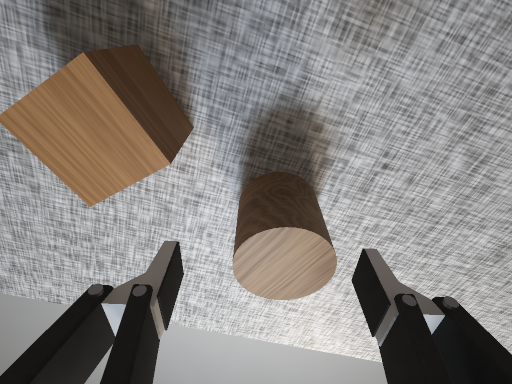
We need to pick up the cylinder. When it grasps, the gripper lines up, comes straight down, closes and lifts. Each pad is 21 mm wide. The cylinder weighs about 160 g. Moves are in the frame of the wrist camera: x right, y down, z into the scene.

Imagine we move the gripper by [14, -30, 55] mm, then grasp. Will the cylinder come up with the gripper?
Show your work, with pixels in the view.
Open fingertips: [225, 193] and [345, 198]
Their height above the table: 44 mm
Way in: clear.
The fingers overlap it by 27 mm from their tips.
They meet a corner or a slope.
That's too steep for friction to hold.
Answer: No.
